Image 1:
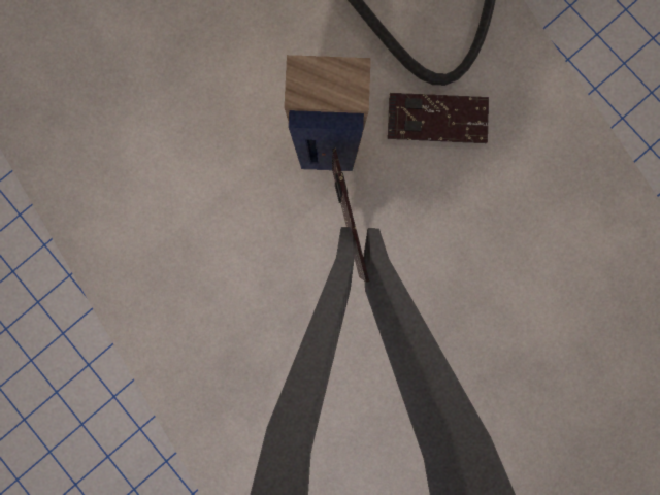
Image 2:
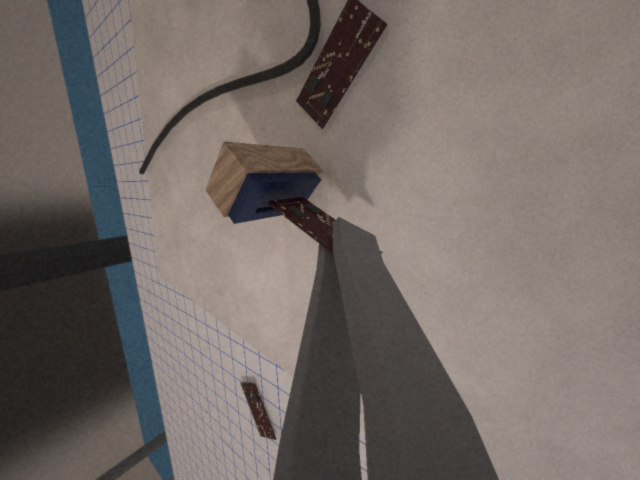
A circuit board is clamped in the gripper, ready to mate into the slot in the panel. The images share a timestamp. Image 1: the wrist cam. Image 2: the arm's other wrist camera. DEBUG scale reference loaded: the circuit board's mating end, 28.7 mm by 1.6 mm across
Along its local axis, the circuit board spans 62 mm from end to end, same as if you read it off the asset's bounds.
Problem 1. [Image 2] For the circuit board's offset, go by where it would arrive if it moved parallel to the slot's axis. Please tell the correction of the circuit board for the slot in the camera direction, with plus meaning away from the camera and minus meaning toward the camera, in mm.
+8 mm
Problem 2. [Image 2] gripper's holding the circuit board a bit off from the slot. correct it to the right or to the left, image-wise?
to the left
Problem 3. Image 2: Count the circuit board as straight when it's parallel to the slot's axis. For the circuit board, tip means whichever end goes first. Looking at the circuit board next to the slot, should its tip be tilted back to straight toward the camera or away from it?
Its tip should be tilted back toward the camera.
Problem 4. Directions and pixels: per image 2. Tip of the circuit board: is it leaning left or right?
Left.
